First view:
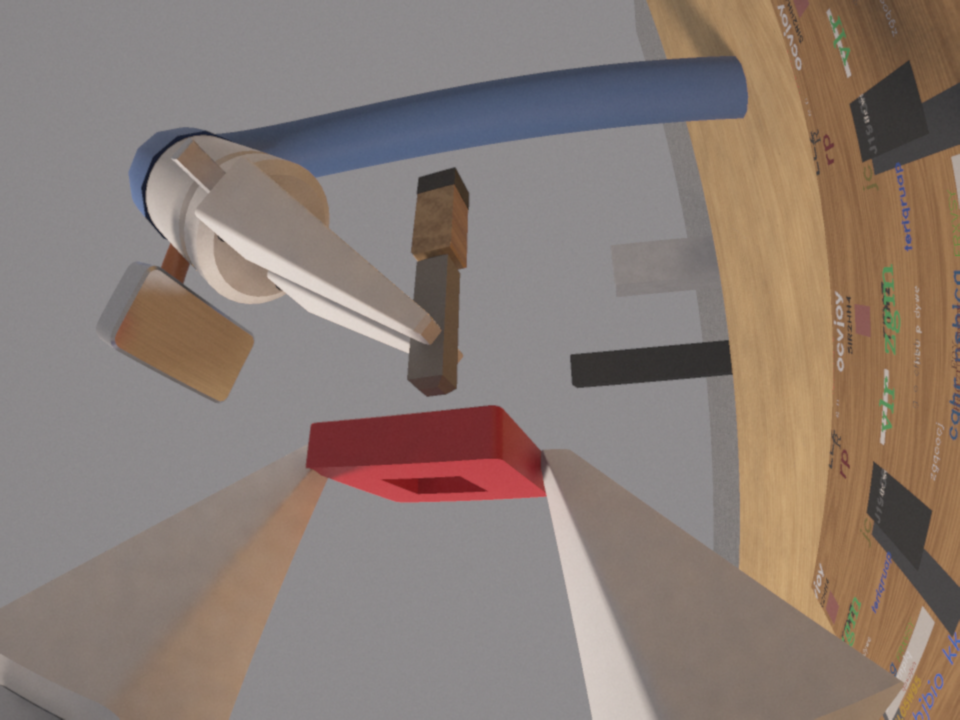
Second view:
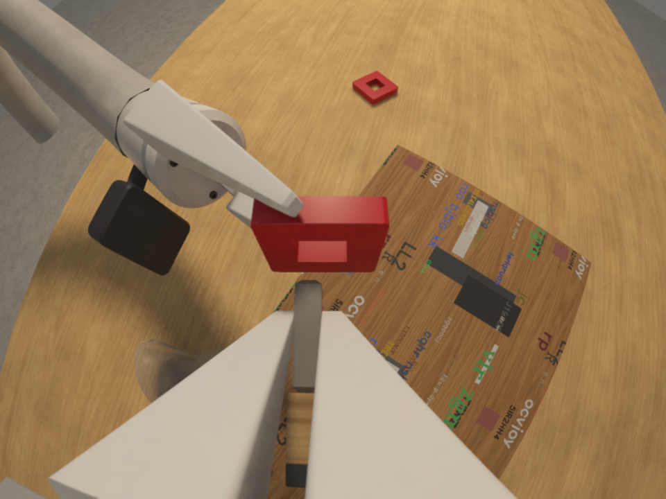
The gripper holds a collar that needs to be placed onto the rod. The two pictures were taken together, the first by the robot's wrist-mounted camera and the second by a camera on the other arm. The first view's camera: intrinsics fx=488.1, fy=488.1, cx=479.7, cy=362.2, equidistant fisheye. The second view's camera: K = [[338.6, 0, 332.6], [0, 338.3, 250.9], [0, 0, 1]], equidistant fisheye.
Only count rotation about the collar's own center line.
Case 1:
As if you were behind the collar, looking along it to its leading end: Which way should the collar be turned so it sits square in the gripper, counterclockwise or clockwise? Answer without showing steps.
clockwise

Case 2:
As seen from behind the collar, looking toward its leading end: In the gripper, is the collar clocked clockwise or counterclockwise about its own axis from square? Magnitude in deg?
counterclockwise, 20°

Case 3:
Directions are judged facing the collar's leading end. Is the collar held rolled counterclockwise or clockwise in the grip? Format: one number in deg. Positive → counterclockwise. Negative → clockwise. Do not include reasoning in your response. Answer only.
-20

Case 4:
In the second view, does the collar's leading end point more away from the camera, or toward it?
toward

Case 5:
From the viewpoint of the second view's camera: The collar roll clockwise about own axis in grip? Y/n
yes
